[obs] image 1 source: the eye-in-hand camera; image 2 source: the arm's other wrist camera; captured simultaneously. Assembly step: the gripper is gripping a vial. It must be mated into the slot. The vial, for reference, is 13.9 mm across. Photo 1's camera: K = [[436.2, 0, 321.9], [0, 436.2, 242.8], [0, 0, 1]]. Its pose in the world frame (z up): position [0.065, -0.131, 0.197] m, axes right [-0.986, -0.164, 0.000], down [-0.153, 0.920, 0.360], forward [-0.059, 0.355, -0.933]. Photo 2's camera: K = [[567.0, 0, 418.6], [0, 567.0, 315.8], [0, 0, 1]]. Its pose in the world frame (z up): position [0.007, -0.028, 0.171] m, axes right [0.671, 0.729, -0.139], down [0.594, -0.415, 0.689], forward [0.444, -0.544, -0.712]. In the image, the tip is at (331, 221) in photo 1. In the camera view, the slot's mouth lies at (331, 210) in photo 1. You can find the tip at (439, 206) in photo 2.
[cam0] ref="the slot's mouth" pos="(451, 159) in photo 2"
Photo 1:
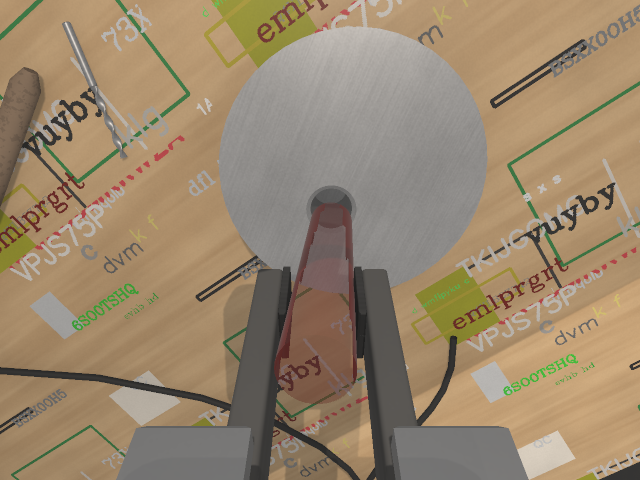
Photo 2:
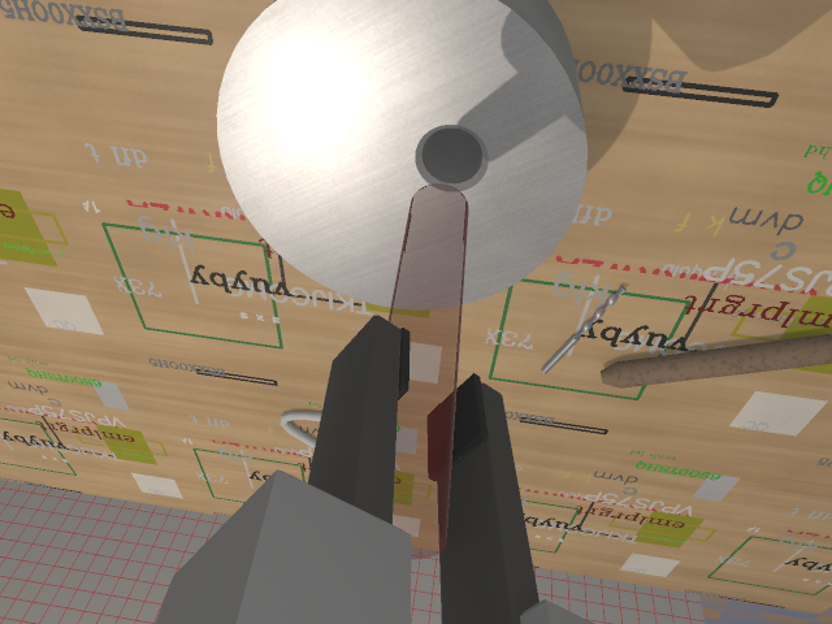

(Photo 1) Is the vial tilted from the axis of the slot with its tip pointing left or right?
Right

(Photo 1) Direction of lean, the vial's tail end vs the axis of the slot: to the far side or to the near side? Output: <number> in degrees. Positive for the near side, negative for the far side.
0

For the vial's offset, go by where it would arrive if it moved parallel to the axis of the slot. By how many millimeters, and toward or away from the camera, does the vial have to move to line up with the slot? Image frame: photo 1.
1.9 mm away from the camera.

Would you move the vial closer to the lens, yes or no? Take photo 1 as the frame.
No
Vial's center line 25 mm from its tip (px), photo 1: (328, 248)
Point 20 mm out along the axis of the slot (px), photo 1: (332, 227)
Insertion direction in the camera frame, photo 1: [0.00, -0.36, 0.93]
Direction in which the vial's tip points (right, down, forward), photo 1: [0.05, -0.36, 0.93]
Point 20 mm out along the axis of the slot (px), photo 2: (443, 201)
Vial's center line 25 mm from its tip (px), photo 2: (430, 276)
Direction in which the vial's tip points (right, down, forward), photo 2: [0.10, -0.72, 0.69]
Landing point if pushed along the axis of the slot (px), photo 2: (448, 165)
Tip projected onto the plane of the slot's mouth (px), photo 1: (330, 205)
